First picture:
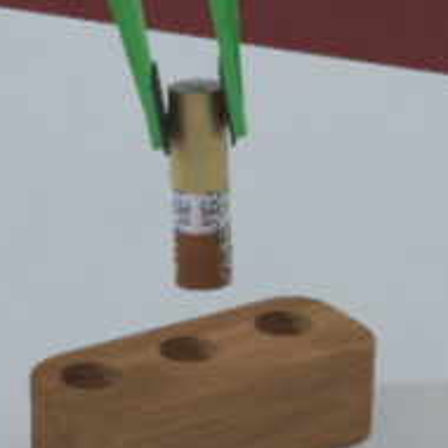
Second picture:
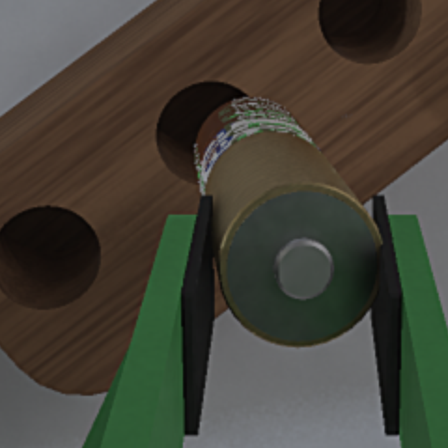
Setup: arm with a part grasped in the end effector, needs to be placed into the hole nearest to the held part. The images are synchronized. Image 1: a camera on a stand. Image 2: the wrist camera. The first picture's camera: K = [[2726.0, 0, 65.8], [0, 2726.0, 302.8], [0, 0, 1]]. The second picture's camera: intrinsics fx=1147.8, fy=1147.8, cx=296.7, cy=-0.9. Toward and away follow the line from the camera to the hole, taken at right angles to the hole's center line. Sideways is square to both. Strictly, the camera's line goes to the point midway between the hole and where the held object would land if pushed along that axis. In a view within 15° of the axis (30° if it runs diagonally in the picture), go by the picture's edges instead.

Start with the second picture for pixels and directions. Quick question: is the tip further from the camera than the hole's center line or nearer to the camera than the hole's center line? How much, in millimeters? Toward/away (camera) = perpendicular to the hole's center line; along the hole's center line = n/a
nearer, 0.6 mm

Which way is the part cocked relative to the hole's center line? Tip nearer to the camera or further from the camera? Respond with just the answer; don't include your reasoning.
further

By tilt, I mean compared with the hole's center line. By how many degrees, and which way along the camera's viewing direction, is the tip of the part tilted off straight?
6° away from the camera

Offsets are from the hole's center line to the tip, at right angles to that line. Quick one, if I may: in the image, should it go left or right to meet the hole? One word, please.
left

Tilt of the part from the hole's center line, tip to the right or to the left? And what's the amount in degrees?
right, 1°
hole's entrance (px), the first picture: (188,349)
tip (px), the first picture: (203,282)
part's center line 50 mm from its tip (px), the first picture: (196,85)
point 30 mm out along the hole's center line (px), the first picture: (190,237)
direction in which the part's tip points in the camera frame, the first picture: [0.05, 0.94, 0.32]
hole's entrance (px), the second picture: (209,133)
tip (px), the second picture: (250,152)
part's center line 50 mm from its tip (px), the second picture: (302,266)
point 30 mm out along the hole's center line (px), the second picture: (238,201)
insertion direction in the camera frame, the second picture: [-0.18, -0.15, 0.97]
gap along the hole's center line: 17.1 mm
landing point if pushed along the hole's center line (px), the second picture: (233,118)
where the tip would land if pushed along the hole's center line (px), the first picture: (202,346)

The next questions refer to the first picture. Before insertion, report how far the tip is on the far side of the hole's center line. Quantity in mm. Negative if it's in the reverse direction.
2.0

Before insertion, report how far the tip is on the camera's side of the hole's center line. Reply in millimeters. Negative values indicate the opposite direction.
-2.0
